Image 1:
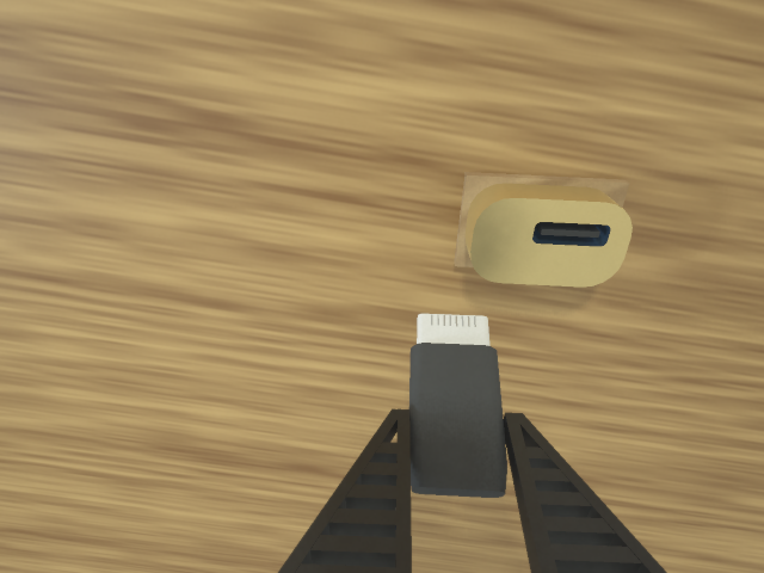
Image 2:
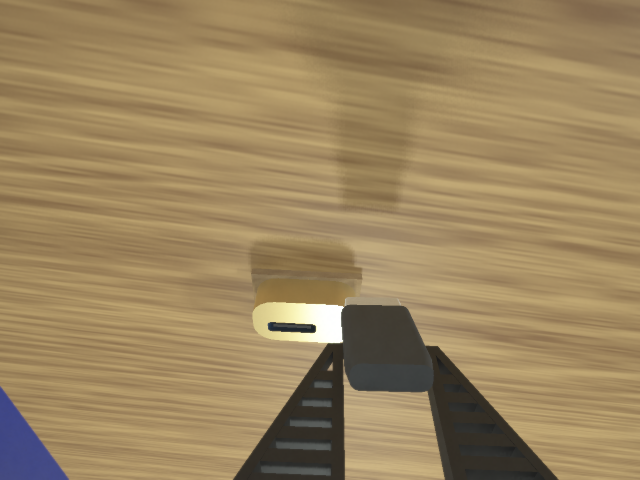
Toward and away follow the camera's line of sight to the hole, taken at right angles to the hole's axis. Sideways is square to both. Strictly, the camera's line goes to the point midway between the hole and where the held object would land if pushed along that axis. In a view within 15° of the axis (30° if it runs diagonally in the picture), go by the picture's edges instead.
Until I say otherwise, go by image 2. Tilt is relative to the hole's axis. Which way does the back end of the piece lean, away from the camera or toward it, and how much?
Toward the camera, 26.9 degrees.
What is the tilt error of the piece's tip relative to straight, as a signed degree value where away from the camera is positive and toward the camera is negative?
+26.9°
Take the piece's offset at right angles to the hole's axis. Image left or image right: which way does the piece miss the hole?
Image right
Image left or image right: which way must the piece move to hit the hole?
Image left
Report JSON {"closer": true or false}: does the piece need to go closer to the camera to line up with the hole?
{"closer": false}
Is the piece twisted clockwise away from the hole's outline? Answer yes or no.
No
